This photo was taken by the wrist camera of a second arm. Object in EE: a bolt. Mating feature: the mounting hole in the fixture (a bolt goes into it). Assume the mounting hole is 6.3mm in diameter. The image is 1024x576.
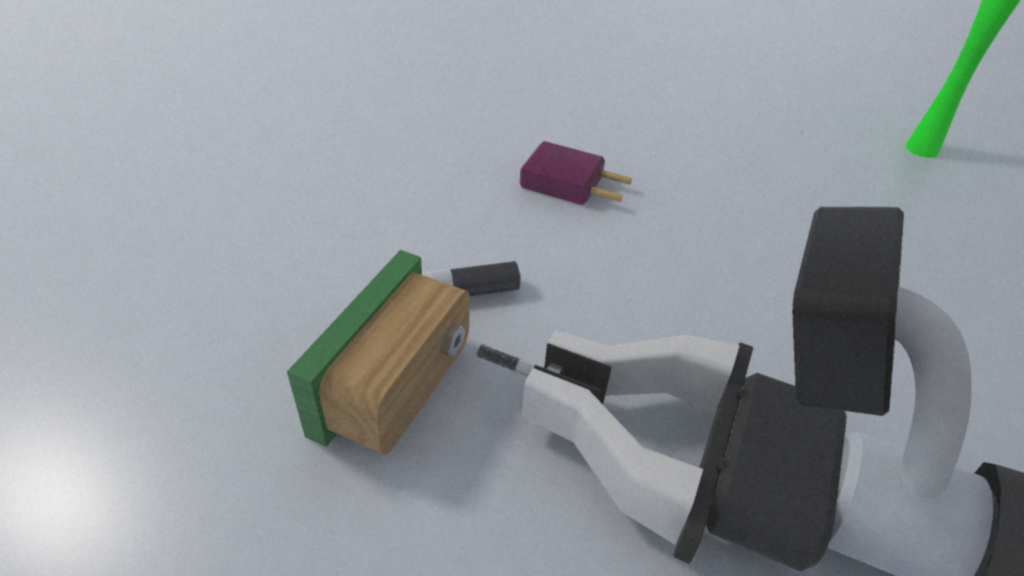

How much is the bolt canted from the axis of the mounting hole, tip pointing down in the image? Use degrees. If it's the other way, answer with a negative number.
-0.2

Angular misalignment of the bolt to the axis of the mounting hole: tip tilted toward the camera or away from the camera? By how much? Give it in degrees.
Toward, 0.1°

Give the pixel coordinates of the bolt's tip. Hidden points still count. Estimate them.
[479, 350]

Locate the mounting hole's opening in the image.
[457, 341]

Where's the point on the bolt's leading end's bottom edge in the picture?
[476, 356]

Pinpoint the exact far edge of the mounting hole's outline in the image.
[459, 342]

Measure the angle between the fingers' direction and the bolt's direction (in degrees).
0.4°

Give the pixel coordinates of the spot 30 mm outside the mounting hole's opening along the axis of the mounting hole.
[524, 367]

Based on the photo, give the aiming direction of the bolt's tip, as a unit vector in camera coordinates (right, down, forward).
[-0.91, -0.32, 0.28]

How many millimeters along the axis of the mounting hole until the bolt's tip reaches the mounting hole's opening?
10 mm

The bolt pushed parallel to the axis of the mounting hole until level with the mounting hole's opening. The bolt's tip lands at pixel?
[457, 341]
